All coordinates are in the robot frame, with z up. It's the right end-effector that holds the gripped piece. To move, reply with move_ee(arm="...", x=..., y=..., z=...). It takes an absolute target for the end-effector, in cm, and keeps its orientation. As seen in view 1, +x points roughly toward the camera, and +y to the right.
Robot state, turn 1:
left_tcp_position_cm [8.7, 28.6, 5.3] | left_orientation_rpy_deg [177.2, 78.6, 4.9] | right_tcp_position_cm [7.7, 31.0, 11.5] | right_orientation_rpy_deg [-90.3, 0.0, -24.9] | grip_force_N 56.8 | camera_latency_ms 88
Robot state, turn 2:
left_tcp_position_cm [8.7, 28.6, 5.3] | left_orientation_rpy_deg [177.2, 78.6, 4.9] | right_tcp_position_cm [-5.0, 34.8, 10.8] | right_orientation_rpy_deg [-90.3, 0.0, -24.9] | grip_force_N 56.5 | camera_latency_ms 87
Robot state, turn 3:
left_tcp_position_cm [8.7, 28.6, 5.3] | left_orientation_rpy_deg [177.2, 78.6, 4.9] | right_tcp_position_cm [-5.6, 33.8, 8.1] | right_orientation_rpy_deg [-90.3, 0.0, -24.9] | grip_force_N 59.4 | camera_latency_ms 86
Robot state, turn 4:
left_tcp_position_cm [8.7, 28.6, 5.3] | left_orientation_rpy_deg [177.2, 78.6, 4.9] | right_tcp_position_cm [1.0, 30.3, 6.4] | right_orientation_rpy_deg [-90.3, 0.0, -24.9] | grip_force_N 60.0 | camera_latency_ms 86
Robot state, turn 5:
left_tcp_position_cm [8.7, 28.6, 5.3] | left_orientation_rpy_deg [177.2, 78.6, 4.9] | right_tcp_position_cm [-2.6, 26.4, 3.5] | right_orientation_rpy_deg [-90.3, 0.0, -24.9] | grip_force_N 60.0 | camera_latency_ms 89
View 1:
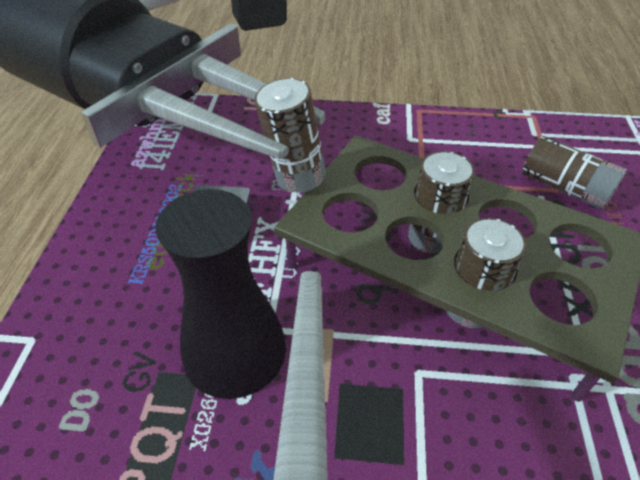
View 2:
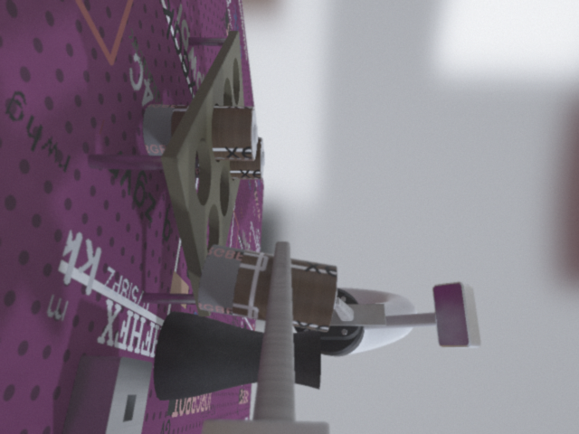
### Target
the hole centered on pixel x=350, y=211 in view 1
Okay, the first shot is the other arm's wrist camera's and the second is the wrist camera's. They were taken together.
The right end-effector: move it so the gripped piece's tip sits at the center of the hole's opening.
move_ee(arm="right", x=-0.7, y=29.2, z=3.1)
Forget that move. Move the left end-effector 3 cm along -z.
move_ee(arm="left", x=8.7, y=28.6, z=2.3)
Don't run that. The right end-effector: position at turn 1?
[7.7, 31.0, 11.5]
